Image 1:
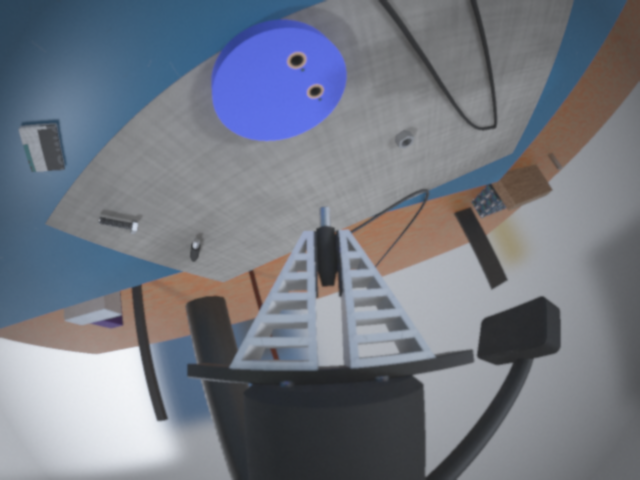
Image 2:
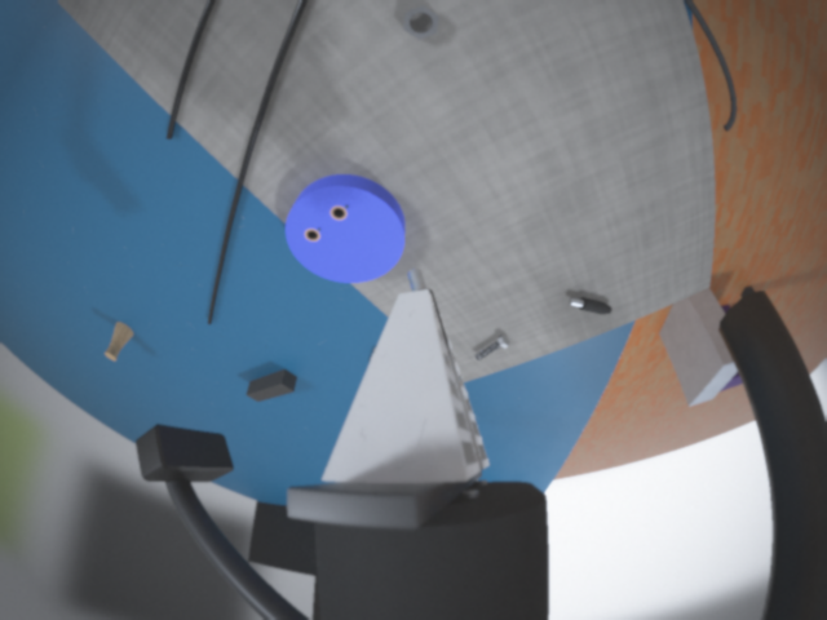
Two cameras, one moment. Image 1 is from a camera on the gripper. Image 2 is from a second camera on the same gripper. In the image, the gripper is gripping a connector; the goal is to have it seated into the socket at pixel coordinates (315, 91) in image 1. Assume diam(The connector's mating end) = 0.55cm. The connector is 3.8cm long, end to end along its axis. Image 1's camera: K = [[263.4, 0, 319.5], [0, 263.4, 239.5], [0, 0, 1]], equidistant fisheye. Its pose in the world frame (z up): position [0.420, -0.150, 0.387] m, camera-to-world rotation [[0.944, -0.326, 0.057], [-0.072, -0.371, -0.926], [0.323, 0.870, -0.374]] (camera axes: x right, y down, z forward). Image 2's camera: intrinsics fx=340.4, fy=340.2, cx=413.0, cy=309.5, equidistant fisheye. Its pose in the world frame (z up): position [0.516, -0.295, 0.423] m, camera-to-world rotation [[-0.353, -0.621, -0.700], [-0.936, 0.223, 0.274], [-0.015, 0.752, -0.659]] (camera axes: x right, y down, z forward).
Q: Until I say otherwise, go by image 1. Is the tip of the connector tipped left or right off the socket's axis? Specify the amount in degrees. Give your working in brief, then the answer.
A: Tip at [324, 207]
30 mm back along its center line: [327, 268]
If it were straight, that would be at [346, 262]
The difference has a component of 21.0 px left
At about 2.19 px/mm, that's 21.0 / 2.19 = 9.6 mm
Its back end leans asin(9.6 / 30) = 19° that way, so its tip points right
Final answer: 19° right
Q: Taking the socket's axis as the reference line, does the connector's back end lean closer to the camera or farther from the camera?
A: Farther
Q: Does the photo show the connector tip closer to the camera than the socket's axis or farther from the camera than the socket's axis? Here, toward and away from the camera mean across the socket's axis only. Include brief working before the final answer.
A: Image 1: tip at [324, 207], socket at [315, 91]
Image 2: tip at [414, 271], socket at [338, 213]
Let g be the gap along the axis, d the offset away from image 1's camera, and s the offset to the right in image 1
s ≈ -20.1 mm
In image 1 it looks 49.4 mm out along the axis: 0.62 g + 0.78 d + 0.1 s = 49.4
In image 2 it looks 11.8 mm out along the axis: 0.57 g - 0.69 d - 0.45 s = 11.8
Solving: g = 43.1 mm, d = 31.6 mm
Final answer: Farther
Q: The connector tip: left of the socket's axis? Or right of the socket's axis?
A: Left
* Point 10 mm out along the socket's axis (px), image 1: [322, 102]
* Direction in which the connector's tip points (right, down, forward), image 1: [-0.04, -0.97, 0.23]
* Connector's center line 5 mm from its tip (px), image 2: [417, 282]
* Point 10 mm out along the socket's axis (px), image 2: [334, 224]
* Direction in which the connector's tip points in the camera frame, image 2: [-0.23, -0.86, 0.46]
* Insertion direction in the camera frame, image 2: [0.01, -0.75, 0.66]
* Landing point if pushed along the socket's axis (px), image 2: [415, 211]
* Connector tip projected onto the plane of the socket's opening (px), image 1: [299, 146]
